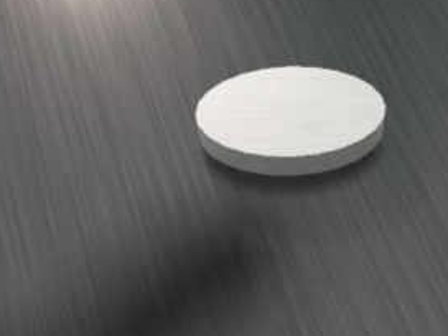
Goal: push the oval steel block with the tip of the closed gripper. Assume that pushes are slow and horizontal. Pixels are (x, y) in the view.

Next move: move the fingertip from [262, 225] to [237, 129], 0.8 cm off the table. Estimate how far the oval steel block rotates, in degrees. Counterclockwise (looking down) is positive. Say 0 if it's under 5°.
-33
